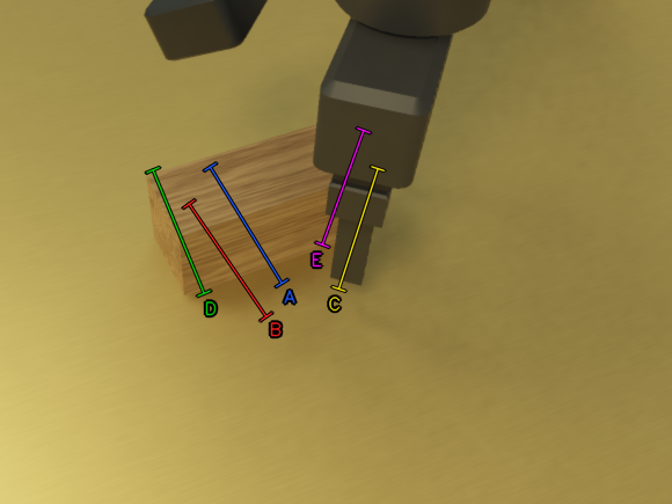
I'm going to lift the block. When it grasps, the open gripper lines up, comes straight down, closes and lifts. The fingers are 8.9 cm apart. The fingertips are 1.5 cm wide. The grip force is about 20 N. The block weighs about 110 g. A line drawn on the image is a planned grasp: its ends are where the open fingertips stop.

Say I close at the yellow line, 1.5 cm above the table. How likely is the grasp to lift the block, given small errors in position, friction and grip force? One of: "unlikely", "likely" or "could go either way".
unlikely
